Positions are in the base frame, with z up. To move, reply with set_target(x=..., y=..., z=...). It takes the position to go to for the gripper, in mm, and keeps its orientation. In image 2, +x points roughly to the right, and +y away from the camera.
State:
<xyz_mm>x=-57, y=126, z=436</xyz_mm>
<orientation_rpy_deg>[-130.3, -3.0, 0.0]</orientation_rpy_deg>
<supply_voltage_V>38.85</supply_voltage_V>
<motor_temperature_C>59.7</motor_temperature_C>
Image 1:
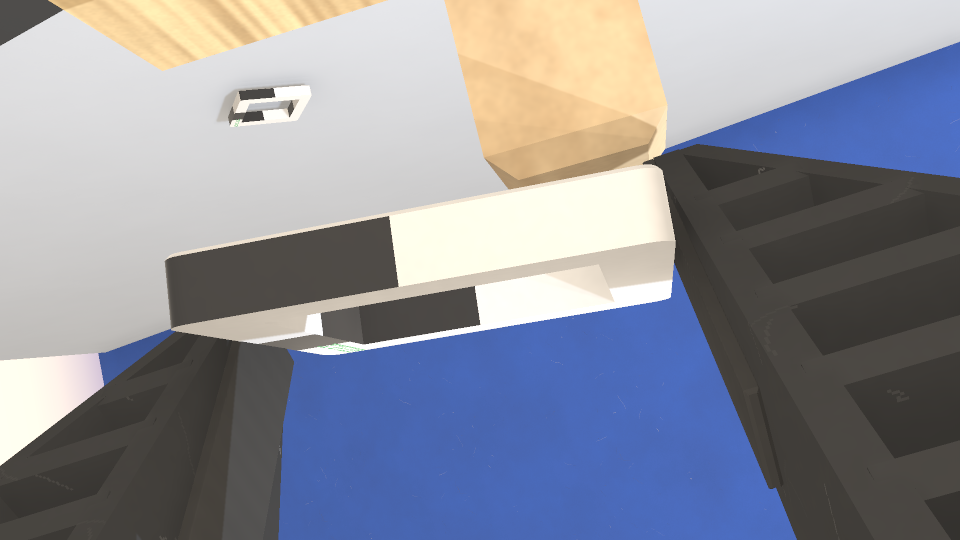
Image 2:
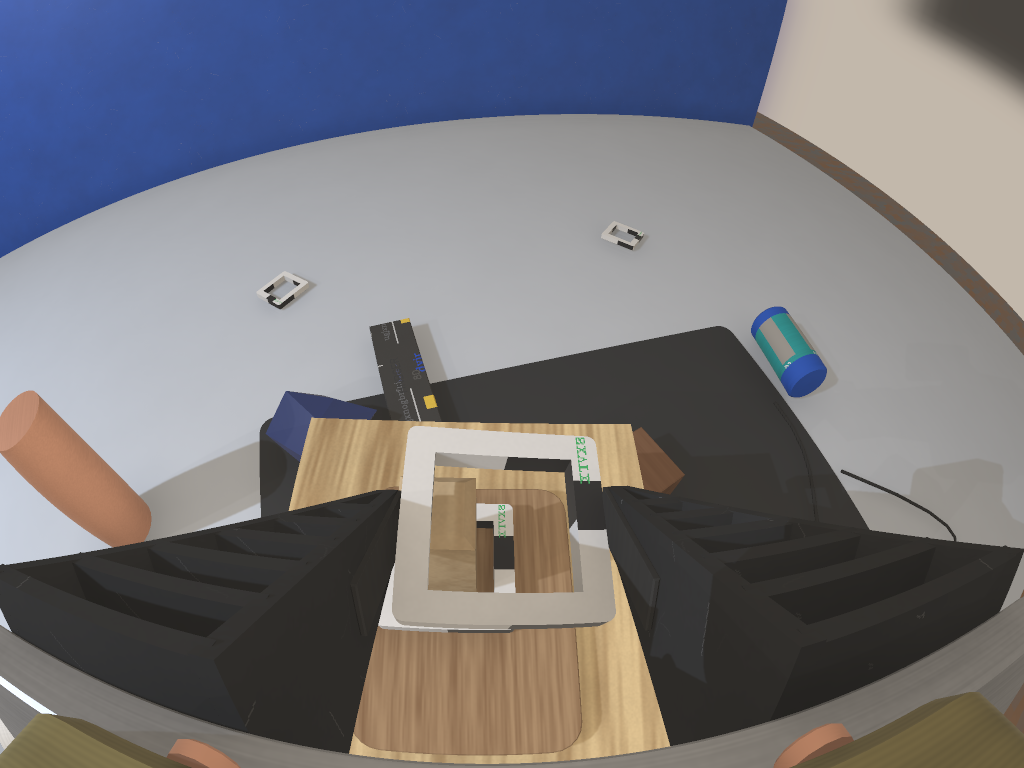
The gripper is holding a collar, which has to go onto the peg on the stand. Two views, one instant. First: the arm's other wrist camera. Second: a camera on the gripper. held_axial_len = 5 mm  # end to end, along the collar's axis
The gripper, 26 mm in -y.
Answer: set_target(x=-57, y=100, z=436)

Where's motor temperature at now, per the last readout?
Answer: 59.7 C

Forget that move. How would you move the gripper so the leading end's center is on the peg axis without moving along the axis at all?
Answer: set_target(x=-69, y=132, z=436)
